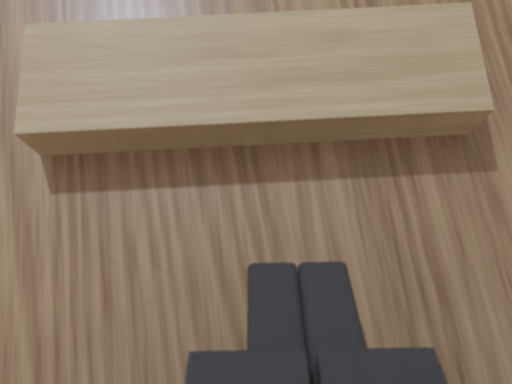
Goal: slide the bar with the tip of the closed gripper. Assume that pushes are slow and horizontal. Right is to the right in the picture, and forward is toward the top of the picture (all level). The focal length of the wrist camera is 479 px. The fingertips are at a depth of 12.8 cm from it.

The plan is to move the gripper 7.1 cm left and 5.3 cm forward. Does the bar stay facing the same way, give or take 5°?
No
